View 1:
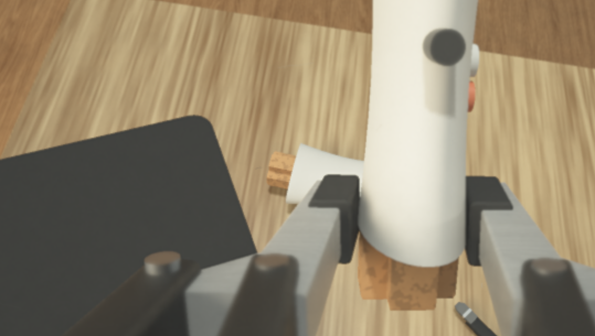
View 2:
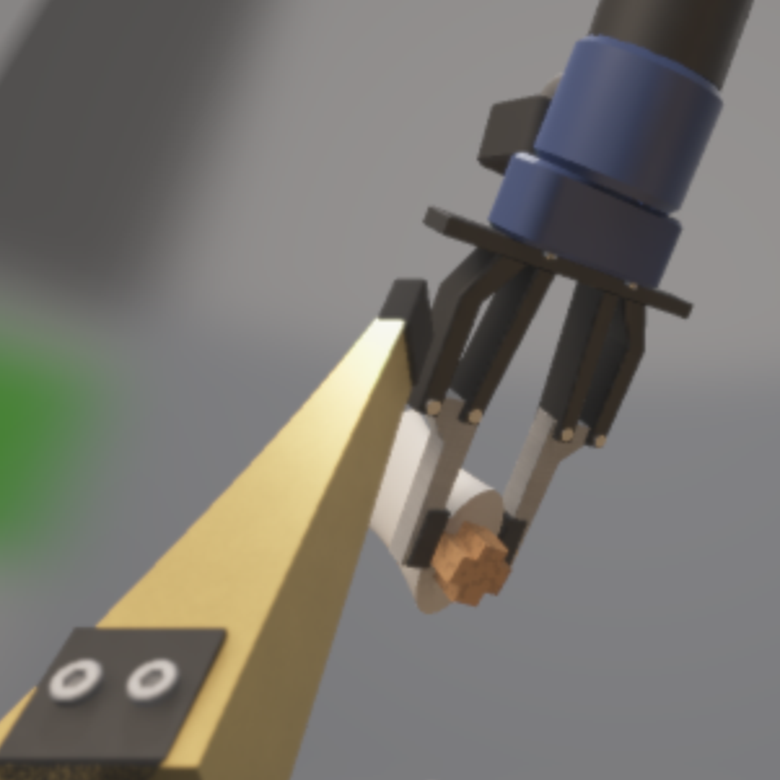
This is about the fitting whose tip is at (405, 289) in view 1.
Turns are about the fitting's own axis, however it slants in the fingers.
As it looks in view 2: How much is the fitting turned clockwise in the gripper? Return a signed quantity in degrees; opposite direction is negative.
9

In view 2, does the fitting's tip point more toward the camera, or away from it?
toward

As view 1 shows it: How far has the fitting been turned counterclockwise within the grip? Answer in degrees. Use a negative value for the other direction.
9
